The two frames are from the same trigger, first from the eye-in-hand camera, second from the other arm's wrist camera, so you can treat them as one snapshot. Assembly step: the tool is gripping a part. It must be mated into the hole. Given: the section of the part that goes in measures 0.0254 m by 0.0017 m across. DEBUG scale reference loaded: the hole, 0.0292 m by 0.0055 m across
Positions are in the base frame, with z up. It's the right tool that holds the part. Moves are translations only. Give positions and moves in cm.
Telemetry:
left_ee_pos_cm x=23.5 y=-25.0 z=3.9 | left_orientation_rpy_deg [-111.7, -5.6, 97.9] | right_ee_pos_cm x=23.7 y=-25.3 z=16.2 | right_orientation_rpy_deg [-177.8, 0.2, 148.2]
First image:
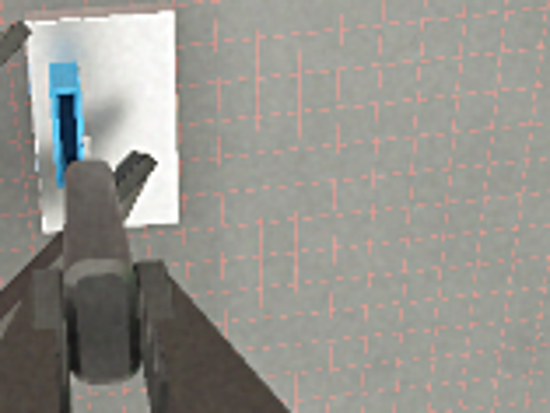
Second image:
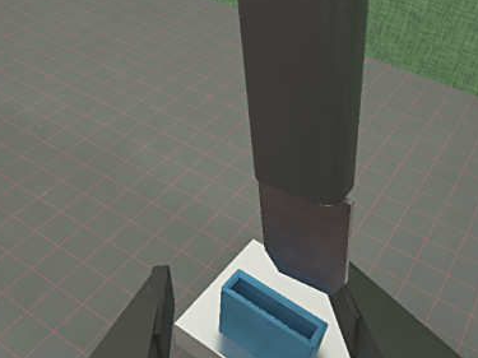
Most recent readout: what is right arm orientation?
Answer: [-177.8, 0.2, 148.2]

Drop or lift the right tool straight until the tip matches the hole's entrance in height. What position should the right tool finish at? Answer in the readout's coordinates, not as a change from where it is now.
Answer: x=23.7 y=-25.3 z=15.0
